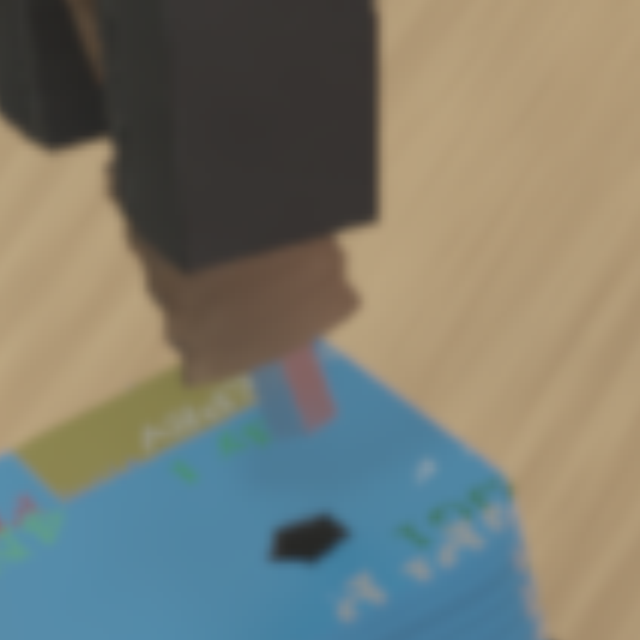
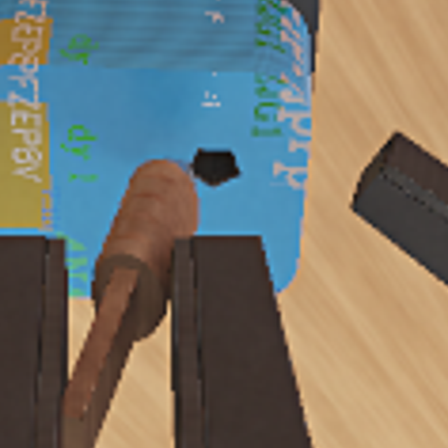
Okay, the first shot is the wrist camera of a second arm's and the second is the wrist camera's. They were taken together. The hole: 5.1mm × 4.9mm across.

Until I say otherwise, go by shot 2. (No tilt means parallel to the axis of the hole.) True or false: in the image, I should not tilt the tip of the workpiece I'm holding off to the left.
False
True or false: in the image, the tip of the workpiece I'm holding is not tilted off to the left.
True
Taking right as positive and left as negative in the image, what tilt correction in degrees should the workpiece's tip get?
-12°
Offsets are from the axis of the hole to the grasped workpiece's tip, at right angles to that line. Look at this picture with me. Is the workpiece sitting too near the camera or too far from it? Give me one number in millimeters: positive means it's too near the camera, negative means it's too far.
+3.4 mm
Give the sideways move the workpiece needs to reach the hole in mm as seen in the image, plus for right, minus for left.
+3.8 mm
